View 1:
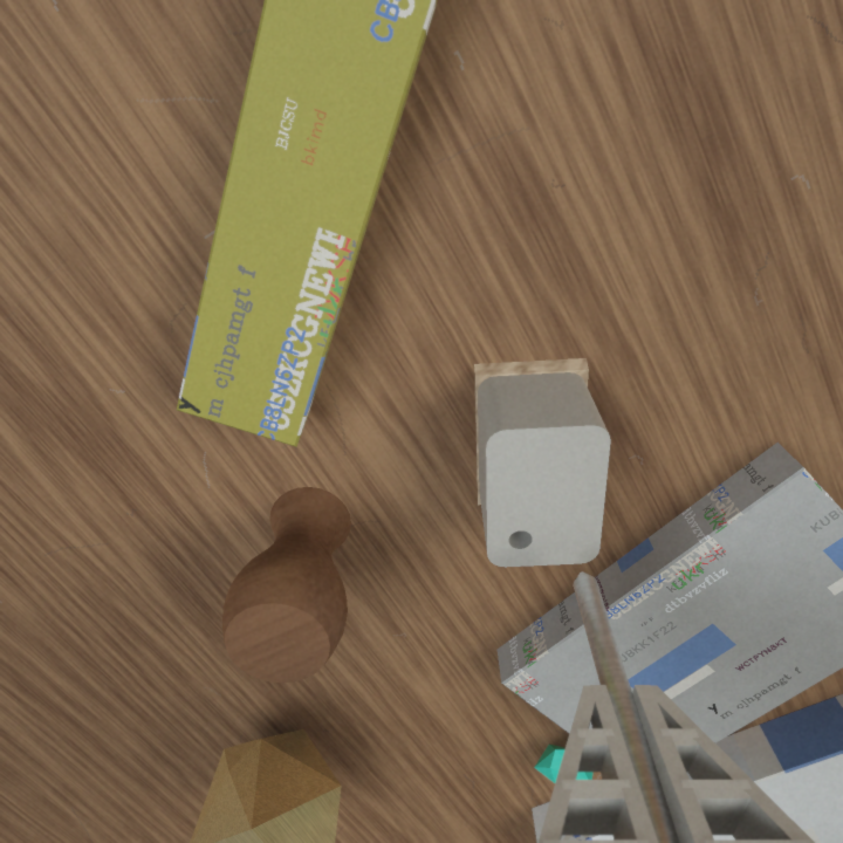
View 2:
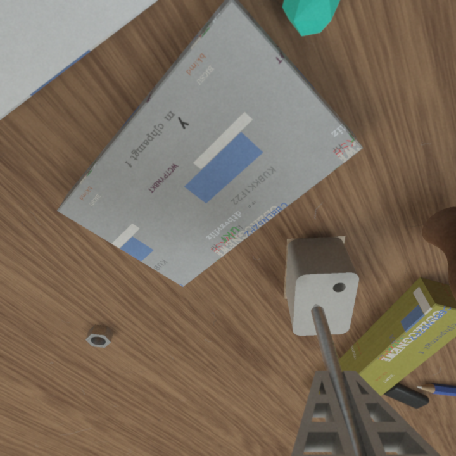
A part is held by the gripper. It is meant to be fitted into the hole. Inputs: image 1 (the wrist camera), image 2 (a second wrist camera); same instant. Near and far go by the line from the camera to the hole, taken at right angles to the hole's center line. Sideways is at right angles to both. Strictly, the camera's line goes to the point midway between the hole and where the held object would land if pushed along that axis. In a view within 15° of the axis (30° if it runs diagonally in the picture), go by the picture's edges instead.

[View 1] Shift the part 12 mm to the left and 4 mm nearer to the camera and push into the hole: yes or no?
Yes. It's already straight, so go ahead.
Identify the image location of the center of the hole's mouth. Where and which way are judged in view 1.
(520, 539)
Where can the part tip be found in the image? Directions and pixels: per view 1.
(582, 574)
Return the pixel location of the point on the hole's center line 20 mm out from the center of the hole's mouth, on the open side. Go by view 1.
(532, 601)
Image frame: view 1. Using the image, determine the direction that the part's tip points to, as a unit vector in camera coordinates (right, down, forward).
[0.00, -0.51, 0.86]
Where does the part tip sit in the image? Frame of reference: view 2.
(315, 305)
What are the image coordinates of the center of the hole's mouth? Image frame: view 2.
(339, 287)
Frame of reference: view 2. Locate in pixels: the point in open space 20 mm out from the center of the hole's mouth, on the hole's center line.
(352, 322)
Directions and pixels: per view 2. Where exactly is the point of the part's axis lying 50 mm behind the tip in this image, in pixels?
(349, 428)
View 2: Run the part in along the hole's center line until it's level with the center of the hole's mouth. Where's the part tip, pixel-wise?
(310, 286)
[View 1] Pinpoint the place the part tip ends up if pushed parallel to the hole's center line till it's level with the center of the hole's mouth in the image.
(572, 541)
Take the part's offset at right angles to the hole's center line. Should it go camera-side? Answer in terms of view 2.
No.
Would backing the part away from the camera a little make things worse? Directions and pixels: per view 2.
No
